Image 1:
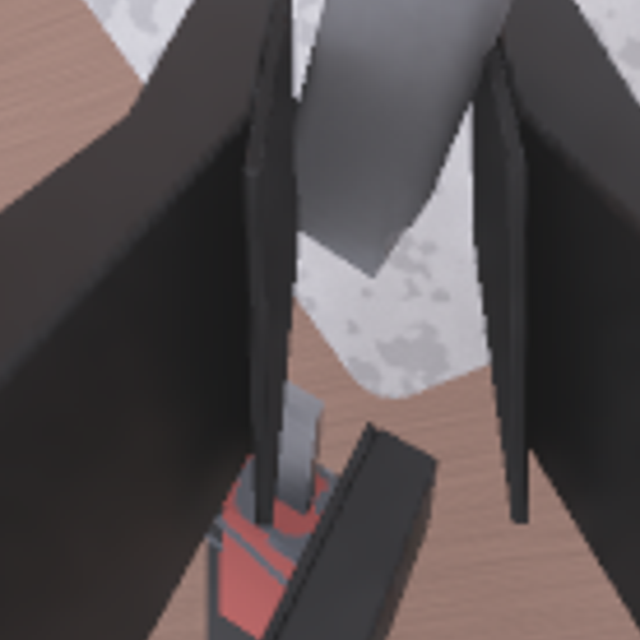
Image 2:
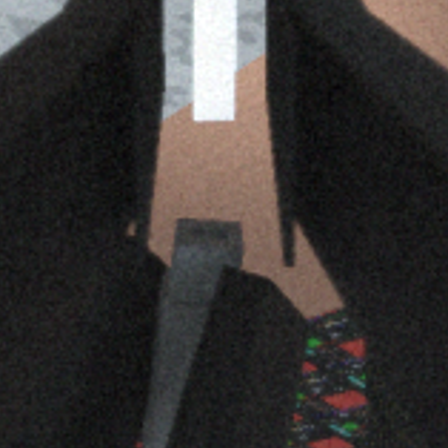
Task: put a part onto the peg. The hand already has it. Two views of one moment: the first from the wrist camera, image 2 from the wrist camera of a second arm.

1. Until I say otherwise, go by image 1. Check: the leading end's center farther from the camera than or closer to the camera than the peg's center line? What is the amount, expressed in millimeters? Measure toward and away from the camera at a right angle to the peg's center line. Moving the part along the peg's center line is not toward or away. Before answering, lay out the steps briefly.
Image 1: leading end at [342, 222], peg at [296, 395]
Image 2: leading end at [209, 232], peg at [213, 115]
Let g be the gap along the axis, d the offset away from image 1's camera, and s the offset to the right in image 1
s ≈ 2.4 mm
In image 1 it looks 13.6 mm out along the axis: 0.41 g + 0.91 d - 0.02 s = 13.6
In image 2 it looks 15.6 mm out along the axis: 0.82 g - 0.53 d - 0.22 s = 15.6
Solving: g = 22.7 mm, d = 4.8 mm
Answer: farther, 4.8 mm

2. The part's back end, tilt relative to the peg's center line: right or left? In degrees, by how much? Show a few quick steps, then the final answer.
Leading end at [342, 222]
30 mm back along its center line: [409, 22]
If it were straight, that would be at [368, 1]
The difference has a component of 42.6 px right
At about 14.23 px/mm, that's 42.6 / 14.23 = 3.0 mm
Its back end leans asin(3.0 / 30) = 6° that way, so its leading end points left
Answer: right, 6°

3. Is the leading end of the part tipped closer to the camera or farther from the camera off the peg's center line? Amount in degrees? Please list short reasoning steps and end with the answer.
Leading end at [342, 222]
30 mm back along its center line: [409, 22]
If it were straight, that would be at [368, 1]
The difference has a component of 14.7 px closer to the camera
At about 11.48 px/mm, that's 14.7 / 11.48 = 1.3 mm
Its back end leans asin(1.3 / 30) = 2° that way, so its leading end points farther from the camera
Answer: farther, 2°

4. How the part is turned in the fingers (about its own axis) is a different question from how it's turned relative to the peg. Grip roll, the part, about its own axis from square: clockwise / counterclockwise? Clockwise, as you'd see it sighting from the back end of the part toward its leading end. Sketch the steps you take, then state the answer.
Across its leading end, its midline runs from [294, 192] to [390, 253]
Square in the fingers, that would run from [285, 218] to [398, 226]
So it's rolled about 31° clockwise
Answer: clockwise

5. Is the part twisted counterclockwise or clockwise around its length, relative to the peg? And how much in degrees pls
clockwise, 1°

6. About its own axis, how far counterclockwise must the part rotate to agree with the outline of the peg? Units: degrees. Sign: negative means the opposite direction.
1
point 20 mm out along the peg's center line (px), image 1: [306, 287]
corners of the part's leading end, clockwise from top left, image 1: [312, 166], [407, 226], [373, 281], [275, 218]
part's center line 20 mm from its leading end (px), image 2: [194, 345]
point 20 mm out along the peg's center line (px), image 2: [213, 243]
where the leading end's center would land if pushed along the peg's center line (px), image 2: [210, 92]
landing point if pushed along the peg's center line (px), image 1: [327, 349]
